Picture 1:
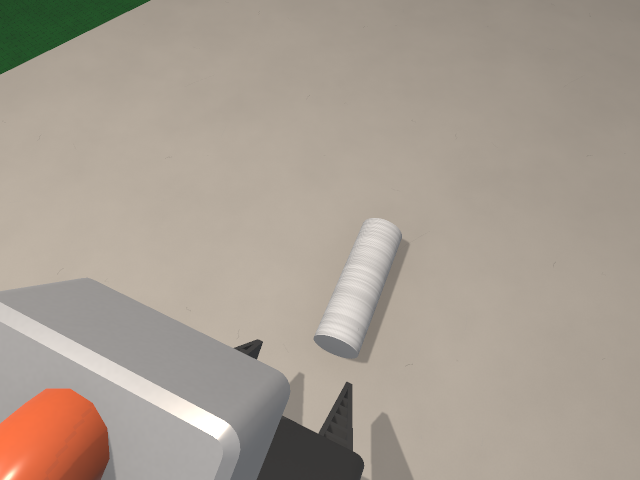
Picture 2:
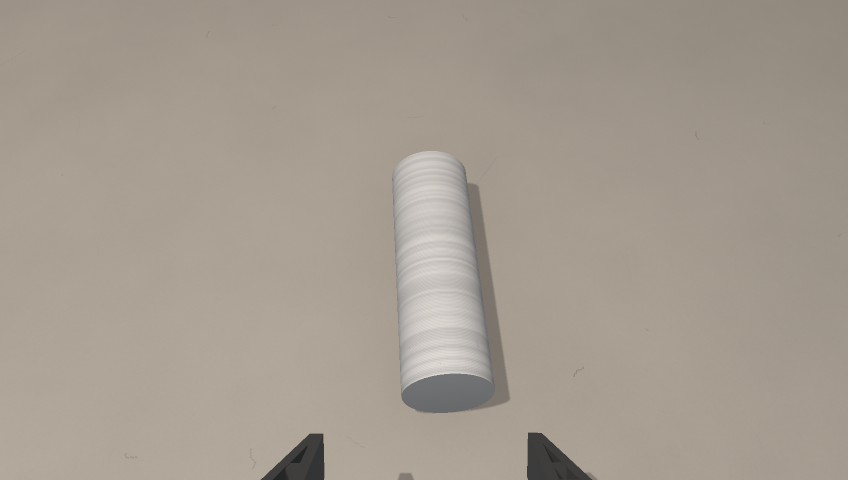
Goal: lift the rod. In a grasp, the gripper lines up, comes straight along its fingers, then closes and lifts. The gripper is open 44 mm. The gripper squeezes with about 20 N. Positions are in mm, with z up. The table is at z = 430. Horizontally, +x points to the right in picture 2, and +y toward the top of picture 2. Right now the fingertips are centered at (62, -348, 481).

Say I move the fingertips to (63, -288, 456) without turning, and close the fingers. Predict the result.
It slips out of the fingers as they lift.

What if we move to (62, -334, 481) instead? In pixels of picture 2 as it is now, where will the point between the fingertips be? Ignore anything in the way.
(425, 394)

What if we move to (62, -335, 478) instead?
(425, 404)

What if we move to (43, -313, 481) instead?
(346, 315)

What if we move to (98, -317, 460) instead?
(556, 367)

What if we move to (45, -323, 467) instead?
(357, 376)

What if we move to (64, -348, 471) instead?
(433, 470)
